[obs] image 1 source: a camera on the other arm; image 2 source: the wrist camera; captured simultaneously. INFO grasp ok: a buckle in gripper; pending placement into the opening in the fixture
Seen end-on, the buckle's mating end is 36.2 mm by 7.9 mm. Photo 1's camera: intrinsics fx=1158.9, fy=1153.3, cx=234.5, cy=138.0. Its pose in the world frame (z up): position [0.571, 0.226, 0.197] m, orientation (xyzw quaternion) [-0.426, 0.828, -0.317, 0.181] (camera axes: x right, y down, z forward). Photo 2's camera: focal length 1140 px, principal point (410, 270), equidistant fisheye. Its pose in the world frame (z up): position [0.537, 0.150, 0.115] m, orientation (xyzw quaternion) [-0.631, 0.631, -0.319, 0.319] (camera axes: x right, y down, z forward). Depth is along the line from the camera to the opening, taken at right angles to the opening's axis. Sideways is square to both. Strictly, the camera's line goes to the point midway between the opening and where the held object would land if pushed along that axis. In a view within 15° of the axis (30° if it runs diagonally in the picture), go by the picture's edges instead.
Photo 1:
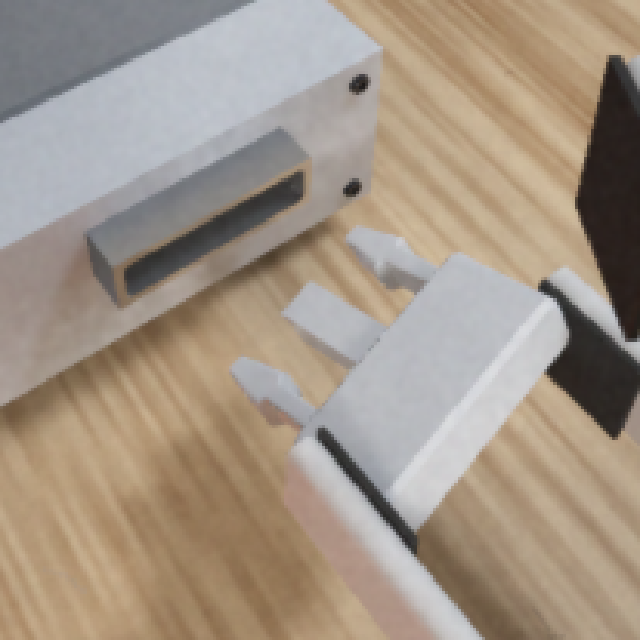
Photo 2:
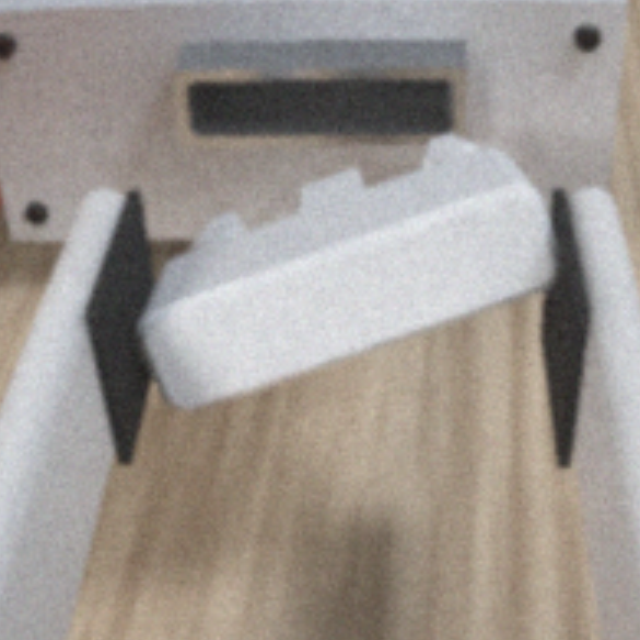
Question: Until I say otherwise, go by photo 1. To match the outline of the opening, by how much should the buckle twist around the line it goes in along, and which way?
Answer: Clockwise, 18°.
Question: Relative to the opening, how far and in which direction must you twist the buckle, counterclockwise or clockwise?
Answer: Twist it 18° clockwise.
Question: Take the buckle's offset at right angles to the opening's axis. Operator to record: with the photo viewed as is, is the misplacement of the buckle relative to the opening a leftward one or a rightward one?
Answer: Rightward
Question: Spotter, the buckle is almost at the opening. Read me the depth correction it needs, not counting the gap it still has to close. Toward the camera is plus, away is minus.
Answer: +4.4 mm
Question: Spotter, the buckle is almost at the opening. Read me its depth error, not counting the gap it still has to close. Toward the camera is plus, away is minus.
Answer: -4.4 mm
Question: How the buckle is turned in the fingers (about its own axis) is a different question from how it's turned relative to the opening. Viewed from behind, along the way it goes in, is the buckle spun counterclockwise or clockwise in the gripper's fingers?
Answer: counterclockwise
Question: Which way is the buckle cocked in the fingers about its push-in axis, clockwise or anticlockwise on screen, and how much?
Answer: anticlockwise, 19°
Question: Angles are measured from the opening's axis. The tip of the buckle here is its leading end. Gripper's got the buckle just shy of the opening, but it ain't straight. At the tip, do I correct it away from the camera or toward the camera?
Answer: Toward
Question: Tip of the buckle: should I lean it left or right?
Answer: Right.
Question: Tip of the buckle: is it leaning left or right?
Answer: Left.
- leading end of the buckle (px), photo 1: (304, 309)
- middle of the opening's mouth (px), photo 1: (217, 232)
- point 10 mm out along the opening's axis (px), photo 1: (251, 270)
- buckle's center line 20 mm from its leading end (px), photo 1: (387, 362)
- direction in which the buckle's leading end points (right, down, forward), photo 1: [-0.59, -0.29, 0.75]
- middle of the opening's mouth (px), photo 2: (320, 108)
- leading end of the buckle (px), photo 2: (340, 205)
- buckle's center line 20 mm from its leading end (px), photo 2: (343, 249)
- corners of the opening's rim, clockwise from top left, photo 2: (184, 81), (455, 79), (454, 135), (191, 137)
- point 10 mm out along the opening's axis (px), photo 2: (315, 144)
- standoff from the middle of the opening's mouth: 19.6 mm
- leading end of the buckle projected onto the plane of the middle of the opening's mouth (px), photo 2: (347, 128)
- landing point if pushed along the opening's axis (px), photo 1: (236, 233)
